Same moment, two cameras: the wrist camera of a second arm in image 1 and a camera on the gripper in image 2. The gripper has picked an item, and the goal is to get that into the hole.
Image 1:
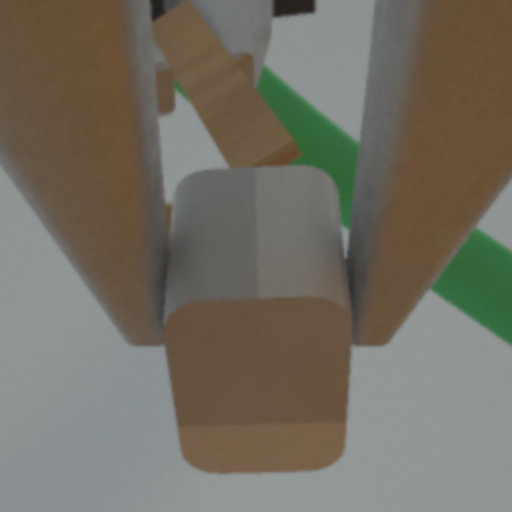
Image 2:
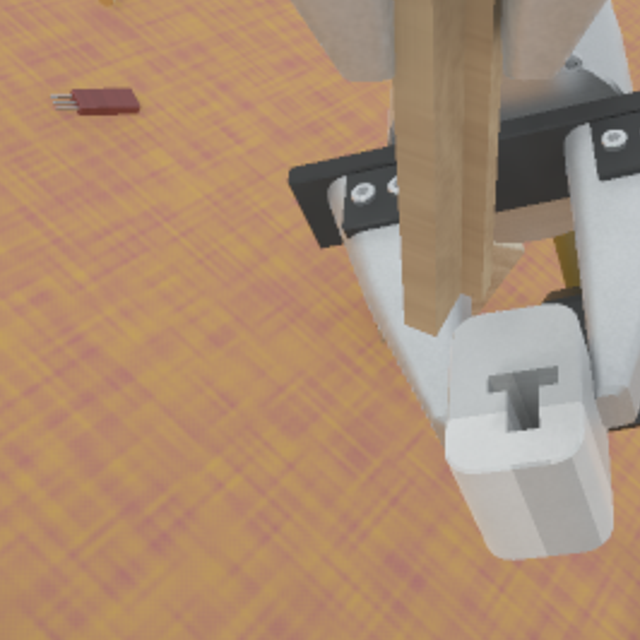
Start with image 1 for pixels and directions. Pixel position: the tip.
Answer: (279, 186)
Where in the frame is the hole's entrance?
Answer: (247, 283)
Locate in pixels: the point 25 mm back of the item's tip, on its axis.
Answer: (239, 126)
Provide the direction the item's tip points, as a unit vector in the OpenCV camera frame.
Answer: [0.27, 0.65, -0.71]
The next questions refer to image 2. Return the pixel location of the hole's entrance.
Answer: (522, 399)
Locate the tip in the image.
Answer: (437, 303)
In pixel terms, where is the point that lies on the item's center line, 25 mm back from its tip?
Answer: (436, 188)
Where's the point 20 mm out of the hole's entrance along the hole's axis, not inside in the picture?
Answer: (491, 317)
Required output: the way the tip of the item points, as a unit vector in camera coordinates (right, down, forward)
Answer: [-0.01, 0.67, 0.74]
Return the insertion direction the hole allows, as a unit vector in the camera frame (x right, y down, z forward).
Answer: [0.26, 0.74, 0.62]
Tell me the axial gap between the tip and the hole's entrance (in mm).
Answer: 29.2 mm
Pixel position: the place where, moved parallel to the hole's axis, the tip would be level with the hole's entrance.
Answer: (489, 425)
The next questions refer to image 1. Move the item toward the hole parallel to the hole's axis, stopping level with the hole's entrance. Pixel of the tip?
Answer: (285, 303)
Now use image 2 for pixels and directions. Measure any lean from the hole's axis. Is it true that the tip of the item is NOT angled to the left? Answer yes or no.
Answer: no
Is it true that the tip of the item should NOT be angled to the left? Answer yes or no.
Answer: yes
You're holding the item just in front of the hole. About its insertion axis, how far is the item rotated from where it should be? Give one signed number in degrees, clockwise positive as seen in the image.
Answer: +23°
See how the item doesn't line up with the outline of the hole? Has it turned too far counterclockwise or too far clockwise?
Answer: clockwise
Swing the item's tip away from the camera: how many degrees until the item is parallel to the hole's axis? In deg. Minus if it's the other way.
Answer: -12
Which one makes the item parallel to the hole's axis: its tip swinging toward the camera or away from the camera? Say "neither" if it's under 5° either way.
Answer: toward
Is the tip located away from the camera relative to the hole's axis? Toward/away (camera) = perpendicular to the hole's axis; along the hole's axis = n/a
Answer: no
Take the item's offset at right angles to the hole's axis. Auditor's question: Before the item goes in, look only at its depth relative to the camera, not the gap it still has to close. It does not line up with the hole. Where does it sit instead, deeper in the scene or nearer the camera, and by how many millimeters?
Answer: Nearer the camera, 2.3 mm
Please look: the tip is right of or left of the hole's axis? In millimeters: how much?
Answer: left, 6.5 mm
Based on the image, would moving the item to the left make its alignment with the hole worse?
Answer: Yes
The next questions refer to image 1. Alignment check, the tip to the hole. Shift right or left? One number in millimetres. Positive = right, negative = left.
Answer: -5.5
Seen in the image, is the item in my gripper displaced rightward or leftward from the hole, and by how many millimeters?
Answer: Rightward, 5.5 mm
